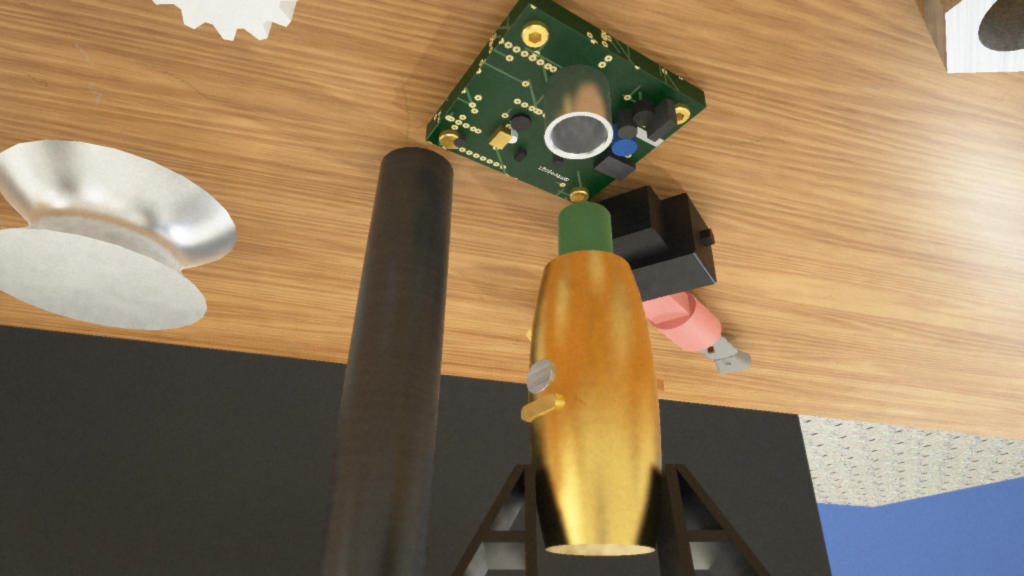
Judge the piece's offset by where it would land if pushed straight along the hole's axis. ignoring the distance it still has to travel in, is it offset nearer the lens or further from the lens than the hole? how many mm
nearer the lens, 0.6 mm
